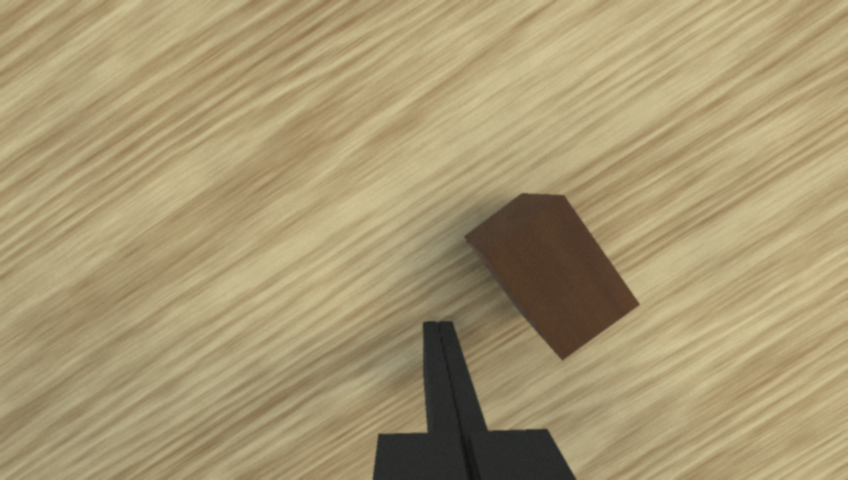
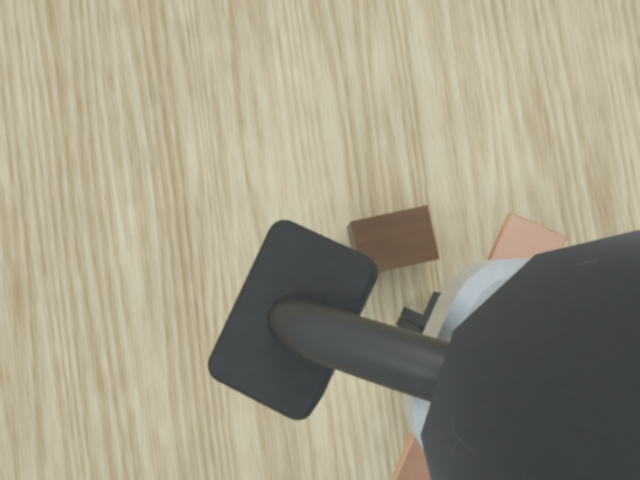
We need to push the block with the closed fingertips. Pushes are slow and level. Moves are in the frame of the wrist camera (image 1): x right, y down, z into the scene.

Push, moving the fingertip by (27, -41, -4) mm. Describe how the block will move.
It slides, and turns clockwise by about 35° (seen from above).

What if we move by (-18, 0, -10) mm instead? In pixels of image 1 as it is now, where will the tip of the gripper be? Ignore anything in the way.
(386, 357)
